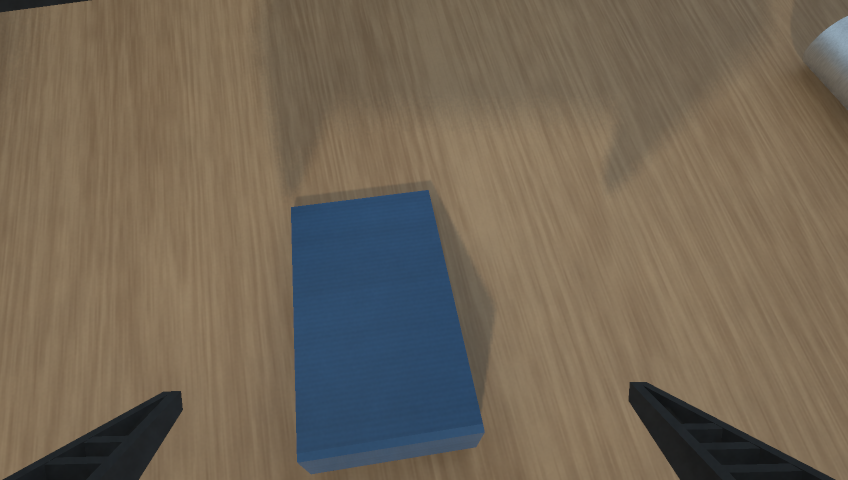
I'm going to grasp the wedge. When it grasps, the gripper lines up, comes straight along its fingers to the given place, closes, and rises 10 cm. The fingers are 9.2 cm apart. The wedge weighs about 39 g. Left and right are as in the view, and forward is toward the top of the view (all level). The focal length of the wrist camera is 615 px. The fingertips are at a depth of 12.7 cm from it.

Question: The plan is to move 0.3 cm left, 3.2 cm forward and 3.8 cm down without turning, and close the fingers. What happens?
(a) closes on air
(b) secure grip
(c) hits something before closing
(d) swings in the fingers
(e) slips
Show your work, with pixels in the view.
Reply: Open fingertips: (237, 318) and (560, 313)
Their height above the table: 0.4 cm
Way in: clear.
The fingers overlap it by 1.8 cm from their tips.
Width at the pads: 4.4 cm
Once gripped, the pads press on it about 5° from head-on.
Weight: about 39 g
Center of mass: (379, 344)
The pads can hold that.
Answer: b

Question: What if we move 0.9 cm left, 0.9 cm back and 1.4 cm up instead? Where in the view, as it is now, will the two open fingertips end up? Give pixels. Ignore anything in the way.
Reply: (96, 435) and (613, 424)

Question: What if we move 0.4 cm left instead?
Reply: (162, 400) and (609, 391)
